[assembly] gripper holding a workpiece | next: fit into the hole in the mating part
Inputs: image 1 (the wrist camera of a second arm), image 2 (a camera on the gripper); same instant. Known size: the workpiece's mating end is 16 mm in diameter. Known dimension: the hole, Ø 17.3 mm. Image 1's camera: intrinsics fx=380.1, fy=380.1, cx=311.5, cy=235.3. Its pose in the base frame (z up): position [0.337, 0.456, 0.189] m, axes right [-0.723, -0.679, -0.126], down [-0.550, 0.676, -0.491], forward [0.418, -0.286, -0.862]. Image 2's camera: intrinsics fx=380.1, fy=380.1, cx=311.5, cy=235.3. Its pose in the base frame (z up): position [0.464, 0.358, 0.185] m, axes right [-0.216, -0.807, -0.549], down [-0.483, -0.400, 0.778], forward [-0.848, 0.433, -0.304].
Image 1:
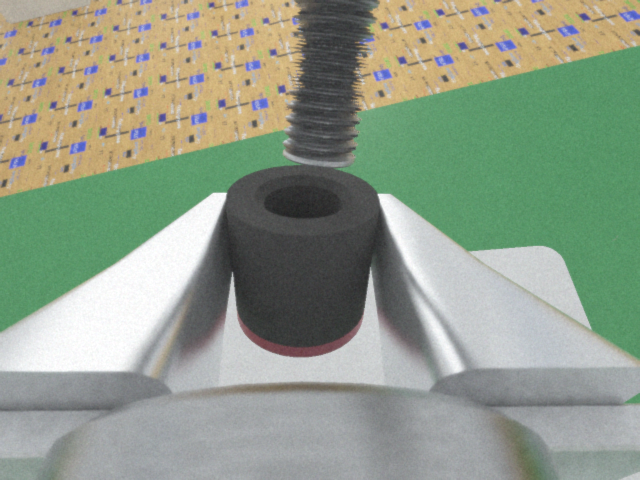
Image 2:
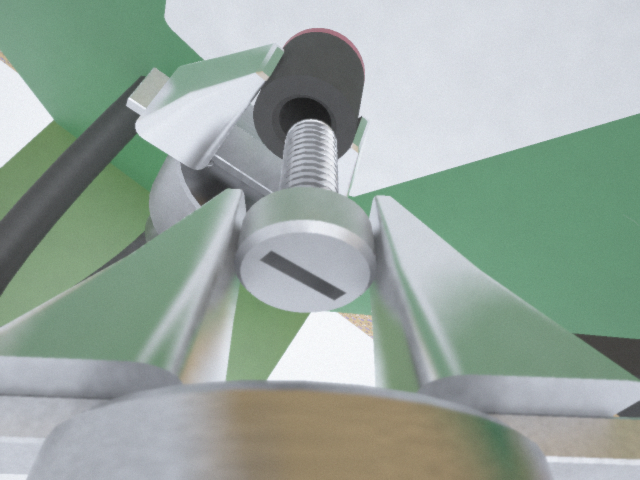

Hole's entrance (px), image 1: (303, 194)
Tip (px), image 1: (318, 159)
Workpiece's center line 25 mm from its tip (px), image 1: (334, 26)
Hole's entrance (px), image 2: (303, 125)
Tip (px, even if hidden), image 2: (311, 141)
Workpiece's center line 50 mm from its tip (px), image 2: (305, 267)
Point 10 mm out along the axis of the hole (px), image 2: (297, 144)
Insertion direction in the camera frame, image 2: [0.17, -0.75, 0.63]
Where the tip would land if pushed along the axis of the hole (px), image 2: (315, 127)
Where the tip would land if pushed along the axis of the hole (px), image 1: (316, 190)
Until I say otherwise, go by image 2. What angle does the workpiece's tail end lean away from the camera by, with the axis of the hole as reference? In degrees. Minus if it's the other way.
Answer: -6.1
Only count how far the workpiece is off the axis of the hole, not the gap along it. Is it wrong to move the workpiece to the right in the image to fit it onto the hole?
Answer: Yes
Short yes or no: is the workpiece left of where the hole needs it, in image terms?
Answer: No
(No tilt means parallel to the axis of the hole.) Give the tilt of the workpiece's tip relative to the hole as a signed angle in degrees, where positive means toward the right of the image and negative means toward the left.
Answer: -7.4°
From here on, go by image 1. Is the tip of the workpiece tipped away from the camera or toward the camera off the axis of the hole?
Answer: Toward
